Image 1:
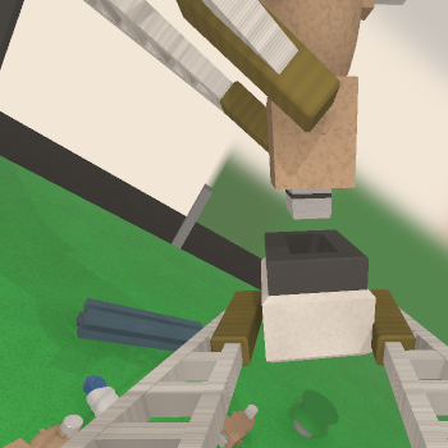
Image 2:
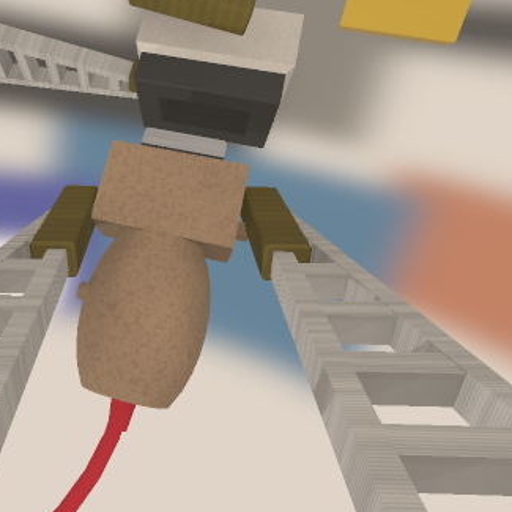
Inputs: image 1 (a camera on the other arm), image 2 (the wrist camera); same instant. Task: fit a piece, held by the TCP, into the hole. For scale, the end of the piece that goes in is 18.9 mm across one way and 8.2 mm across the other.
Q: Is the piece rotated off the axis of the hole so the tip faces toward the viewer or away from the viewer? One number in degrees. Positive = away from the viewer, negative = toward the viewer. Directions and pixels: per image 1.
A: 0

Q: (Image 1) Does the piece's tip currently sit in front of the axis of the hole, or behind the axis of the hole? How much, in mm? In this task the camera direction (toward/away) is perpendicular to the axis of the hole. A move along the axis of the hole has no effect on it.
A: In front, 2.5 mm
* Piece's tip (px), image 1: (306, 213)
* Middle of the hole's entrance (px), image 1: (308, 242)
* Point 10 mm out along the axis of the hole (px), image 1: (307, 201)
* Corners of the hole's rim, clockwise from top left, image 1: (283, 235), (321, 233), (338, 251), (290, 254)
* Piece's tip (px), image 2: (186, 141)
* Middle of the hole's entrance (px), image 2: (203, 116)
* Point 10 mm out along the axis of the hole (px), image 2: (194, 153)
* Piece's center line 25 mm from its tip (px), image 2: (162, 242)
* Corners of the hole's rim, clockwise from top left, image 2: (158, 97), (251, 112), (245, 135), (161, 120)
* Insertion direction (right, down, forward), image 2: [0.24, -0.93, 0.29]
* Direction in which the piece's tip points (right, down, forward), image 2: [0.23, -0.93, 0.29]
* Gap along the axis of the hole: 7.6 mm
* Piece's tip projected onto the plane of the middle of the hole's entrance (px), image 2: (193, 113)
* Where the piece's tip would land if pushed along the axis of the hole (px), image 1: (307, 244)
